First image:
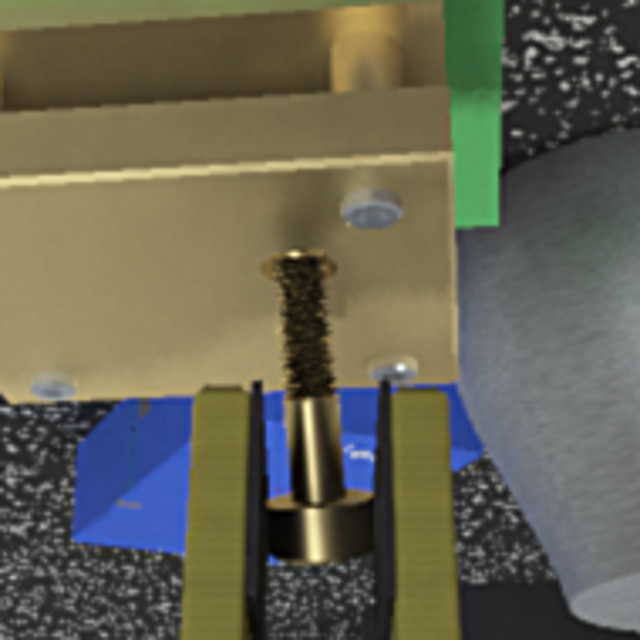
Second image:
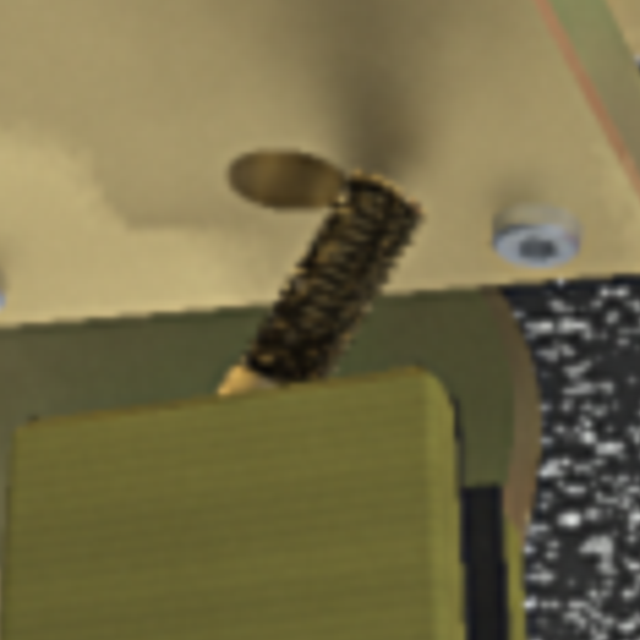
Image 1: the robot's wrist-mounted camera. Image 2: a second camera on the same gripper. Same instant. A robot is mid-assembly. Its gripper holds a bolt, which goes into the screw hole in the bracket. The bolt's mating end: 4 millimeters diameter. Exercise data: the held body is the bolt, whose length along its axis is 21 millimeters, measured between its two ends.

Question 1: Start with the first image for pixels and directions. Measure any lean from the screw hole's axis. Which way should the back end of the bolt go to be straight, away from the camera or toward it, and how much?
Toward the camera, 26.8 degrees.
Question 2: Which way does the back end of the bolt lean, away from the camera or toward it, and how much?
Away from the camera, 26.8 degrees.
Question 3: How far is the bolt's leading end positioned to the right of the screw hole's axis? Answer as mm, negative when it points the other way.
0.0
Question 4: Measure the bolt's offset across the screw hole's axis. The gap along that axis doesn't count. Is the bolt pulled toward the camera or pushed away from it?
pulled
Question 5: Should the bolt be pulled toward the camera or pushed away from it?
pushed
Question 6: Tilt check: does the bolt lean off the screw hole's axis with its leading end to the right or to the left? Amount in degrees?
4.0 degrees left
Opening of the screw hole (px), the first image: (298, 268)
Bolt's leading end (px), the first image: (299, 252)
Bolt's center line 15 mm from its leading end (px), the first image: (316, 466)
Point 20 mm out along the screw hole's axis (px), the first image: (302, 539)
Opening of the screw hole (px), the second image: (287, 181)
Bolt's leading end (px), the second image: (389, 195)
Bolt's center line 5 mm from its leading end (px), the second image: (331, 291)
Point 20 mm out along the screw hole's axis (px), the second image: (234, 609)
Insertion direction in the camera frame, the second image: [0.12, -0.84, 0.52]
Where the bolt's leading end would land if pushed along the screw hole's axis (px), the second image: (390, 176)
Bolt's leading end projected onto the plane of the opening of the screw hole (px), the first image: (298, 239)
